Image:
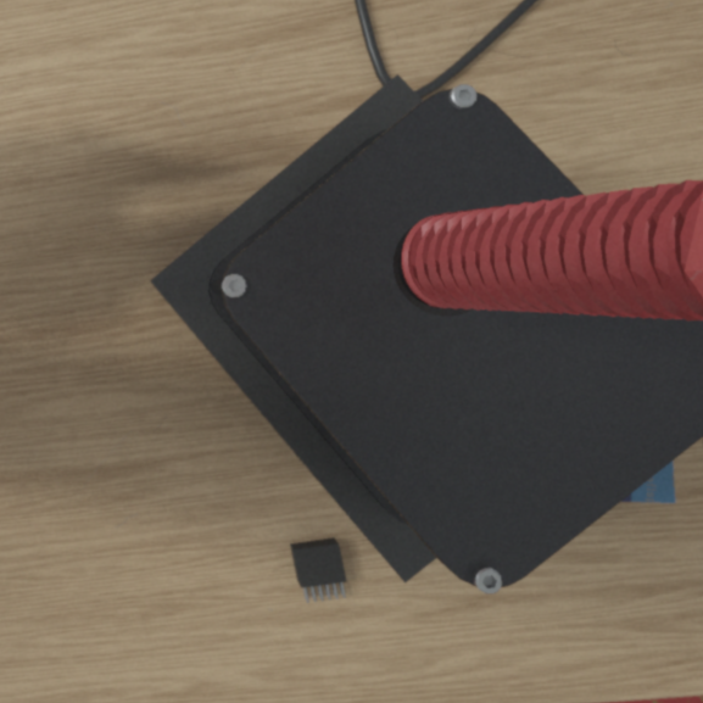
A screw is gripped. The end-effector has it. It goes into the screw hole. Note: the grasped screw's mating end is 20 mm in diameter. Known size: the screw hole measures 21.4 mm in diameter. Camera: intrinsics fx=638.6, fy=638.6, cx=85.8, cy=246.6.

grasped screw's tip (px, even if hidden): (439, 260)
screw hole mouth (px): (445, 265)
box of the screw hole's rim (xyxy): [401, 224, 489, 308]
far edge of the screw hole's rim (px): (489, 262)
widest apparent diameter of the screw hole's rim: 89 px
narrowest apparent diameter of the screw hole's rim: 83 px
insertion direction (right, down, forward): [0.10, 0.06, 0.99]
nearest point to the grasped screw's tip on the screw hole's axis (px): (508, 261)
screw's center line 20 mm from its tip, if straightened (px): (489, 255)
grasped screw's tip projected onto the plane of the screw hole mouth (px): (389, 265)
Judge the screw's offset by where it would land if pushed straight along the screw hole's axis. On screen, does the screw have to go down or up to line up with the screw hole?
Down
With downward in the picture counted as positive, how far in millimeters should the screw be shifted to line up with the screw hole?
+1 mm
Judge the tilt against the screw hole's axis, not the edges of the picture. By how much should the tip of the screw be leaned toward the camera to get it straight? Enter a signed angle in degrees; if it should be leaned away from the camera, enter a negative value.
-18°
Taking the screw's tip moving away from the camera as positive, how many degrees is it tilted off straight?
-18°
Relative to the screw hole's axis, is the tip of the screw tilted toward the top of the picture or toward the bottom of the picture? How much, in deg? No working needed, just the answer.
up, 2 degrees
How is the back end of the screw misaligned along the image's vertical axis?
Tilted down
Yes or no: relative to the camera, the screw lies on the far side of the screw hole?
No
